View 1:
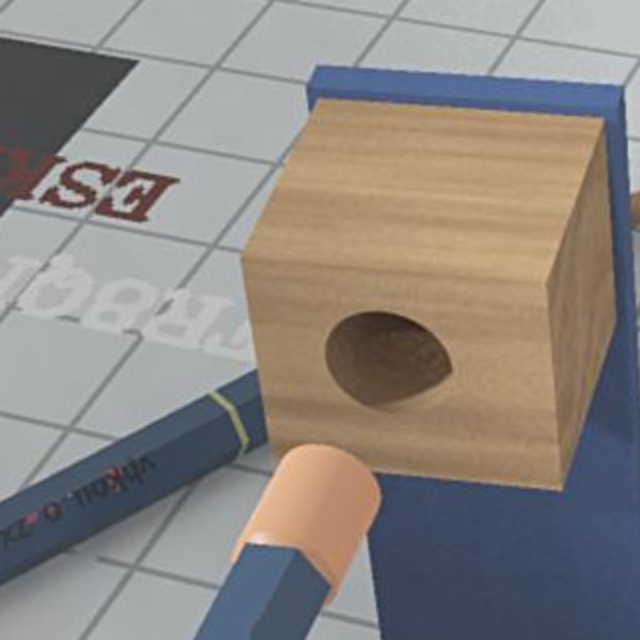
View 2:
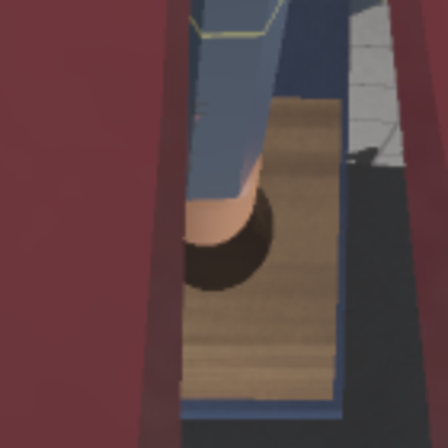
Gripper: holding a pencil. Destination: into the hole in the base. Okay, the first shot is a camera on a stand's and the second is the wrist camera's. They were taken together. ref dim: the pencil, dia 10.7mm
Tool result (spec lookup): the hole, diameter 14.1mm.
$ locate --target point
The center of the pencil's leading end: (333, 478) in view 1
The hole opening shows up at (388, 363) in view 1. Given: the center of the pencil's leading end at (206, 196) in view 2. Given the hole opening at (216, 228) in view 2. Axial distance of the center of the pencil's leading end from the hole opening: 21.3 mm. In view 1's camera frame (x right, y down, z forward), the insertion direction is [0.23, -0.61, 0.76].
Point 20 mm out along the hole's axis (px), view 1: (337, 488)
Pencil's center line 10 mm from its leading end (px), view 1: (298, 546)
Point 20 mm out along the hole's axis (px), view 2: (210, 178)
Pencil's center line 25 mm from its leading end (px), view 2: (215, 121)
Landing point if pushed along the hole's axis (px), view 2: (213, 249)
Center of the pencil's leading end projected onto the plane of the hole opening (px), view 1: (388, 346)

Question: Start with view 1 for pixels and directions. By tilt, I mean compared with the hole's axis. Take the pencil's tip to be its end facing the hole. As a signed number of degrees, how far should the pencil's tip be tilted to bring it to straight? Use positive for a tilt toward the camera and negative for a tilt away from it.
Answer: -2°

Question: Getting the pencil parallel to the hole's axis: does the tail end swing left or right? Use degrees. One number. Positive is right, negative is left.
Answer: 4

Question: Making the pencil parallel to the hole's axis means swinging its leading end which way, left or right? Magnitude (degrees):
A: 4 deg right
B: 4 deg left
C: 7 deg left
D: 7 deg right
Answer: B

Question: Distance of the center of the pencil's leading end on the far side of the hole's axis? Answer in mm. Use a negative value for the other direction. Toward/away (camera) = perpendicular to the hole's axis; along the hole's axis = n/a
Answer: -2.3

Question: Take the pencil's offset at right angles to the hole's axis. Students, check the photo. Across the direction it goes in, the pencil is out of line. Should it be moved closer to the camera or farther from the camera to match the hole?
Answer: Farther
